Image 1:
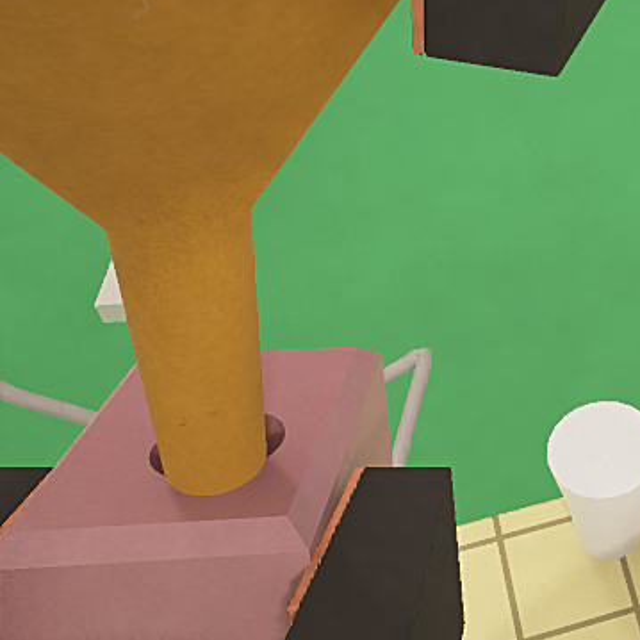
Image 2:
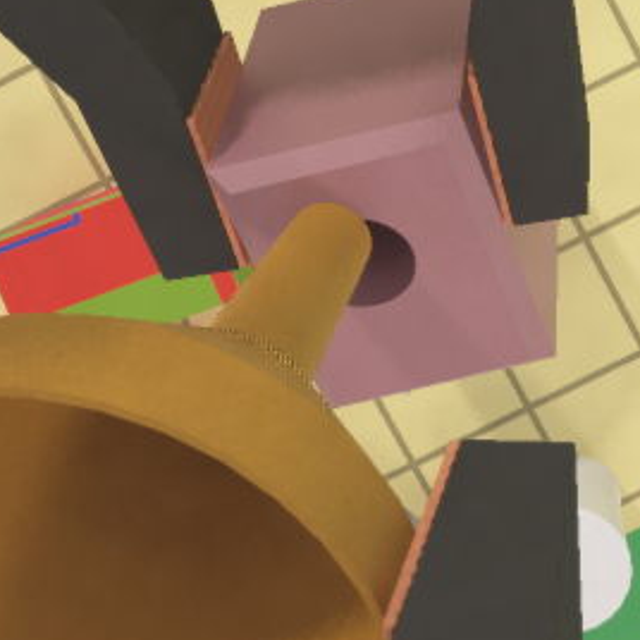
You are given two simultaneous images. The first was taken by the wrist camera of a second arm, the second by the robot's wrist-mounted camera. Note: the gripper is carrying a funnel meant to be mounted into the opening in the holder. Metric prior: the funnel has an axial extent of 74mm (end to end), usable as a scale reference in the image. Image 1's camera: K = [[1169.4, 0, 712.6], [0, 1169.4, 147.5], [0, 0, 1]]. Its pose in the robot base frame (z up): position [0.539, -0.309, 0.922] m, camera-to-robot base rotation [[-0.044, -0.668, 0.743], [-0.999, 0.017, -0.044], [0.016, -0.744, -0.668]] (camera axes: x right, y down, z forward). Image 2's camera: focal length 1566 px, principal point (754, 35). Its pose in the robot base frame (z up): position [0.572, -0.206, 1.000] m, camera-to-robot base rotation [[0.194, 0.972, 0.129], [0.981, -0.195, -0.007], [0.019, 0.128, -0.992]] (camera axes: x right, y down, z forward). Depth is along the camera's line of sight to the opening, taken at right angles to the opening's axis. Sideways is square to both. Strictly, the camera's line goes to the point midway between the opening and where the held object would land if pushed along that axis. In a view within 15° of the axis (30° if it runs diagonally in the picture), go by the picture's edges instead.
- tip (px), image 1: (216, 460)
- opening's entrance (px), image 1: (218, 443)
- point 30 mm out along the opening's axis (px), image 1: (179, 184)
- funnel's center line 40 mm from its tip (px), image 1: (166, 126)
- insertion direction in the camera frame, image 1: [0.00, 0.95, 0.30]
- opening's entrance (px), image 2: (358, 263)
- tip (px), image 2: (330, 239)
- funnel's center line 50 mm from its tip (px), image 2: (172, 497)
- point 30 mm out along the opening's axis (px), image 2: (325, 443)
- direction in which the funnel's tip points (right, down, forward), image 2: [0.03, -0.35, 0.94]
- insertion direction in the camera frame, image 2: [-0.10, -0.52, 0.85]
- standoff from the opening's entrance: 1.2 mm
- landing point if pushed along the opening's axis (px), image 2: (331, 233)
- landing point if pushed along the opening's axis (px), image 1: (217, 470)
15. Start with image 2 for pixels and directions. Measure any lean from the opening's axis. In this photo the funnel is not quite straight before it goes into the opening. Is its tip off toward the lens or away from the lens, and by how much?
Away from the lens, 9°
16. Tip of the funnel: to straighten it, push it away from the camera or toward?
Toward
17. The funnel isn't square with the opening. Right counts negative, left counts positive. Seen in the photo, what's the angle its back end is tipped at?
10°
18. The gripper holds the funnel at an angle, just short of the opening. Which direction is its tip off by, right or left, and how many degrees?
Right, 10 degrees
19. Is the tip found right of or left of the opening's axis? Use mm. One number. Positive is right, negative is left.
-3.9
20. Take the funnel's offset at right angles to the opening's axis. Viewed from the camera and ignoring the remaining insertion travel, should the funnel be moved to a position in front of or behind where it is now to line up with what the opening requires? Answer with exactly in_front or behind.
behind
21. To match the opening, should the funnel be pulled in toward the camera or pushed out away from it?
Pushed out
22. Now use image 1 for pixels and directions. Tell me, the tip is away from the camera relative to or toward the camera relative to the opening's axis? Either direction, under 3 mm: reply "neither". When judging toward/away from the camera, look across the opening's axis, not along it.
toward
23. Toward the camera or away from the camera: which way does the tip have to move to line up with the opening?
away
